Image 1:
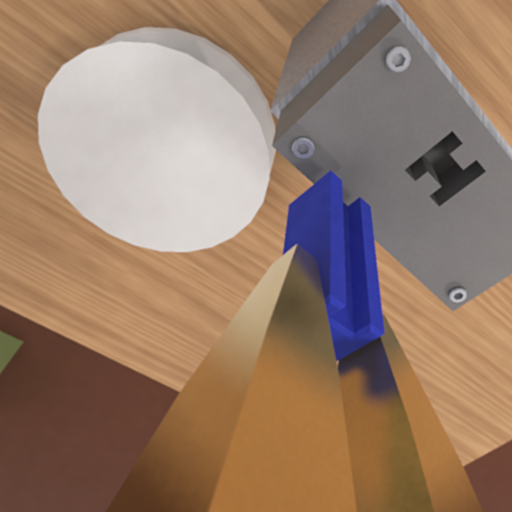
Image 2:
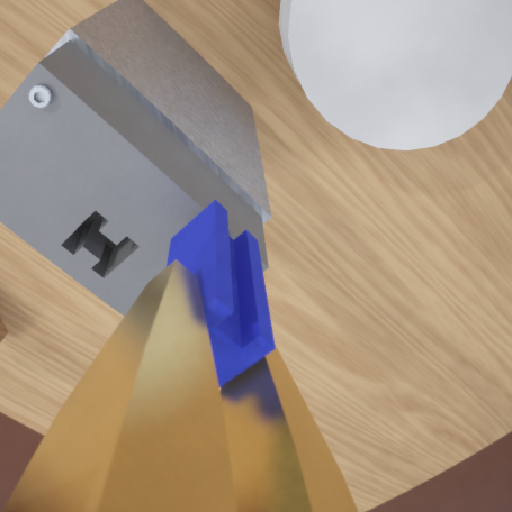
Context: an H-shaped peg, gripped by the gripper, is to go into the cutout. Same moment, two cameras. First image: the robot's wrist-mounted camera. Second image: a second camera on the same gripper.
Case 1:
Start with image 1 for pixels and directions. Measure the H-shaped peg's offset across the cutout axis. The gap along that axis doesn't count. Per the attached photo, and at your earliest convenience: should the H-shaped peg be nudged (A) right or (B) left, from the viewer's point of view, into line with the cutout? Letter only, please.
A
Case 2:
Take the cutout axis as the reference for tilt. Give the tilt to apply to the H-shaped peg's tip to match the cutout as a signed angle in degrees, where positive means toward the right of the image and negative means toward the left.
-2°
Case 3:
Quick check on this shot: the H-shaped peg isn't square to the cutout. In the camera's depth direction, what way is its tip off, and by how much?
Toward the camera, 6°
